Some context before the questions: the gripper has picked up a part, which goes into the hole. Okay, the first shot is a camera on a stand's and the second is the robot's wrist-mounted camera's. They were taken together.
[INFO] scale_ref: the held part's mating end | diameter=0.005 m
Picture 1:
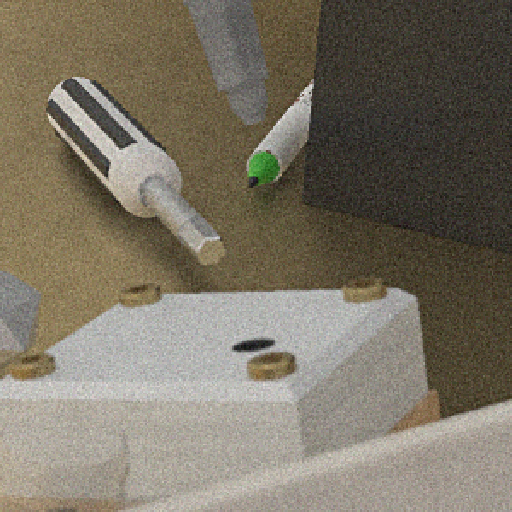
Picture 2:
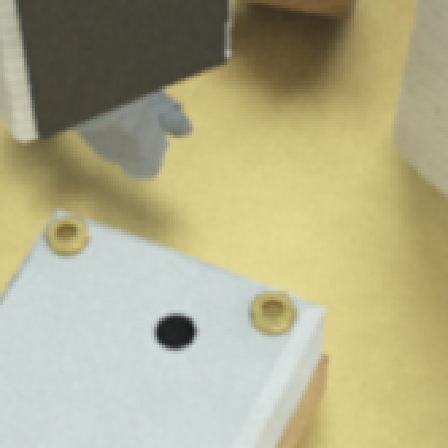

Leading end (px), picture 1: x=255, y=122
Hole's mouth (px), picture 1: x=253, y=345
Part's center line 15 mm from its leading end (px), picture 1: x=222, y=11
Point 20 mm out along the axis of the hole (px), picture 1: x=232, y=203
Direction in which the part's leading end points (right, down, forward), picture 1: [0.30, 0.95, 0.12]
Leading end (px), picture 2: x=149, y=170
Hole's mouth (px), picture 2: x=175, y=331
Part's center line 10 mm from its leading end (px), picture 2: x=119, y=128
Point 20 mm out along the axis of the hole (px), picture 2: x=161, y=250
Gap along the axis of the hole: 30.0 mm
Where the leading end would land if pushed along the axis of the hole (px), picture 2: x=172, y=304
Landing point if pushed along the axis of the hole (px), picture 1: x=286, y=339
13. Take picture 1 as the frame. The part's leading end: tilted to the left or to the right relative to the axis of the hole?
Right
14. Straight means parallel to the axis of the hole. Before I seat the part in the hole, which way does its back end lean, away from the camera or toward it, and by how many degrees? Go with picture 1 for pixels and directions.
Away from the camera, by 13.1 degrees.
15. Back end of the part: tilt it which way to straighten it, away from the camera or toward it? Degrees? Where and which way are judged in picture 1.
Toward the camera, 13.1°
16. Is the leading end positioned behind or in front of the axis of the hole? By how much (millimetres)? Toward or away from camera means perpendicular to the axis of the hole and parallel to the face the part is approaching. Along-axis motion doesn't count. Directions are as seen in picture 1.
Behind, 0.4 mm
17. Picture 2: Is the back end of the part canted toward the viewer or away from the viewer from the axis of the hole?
Toward
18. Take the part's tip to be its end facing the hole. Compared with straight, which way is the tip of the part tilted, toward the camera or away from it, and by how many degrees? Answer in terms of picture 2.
Away from the camera, 6.9°
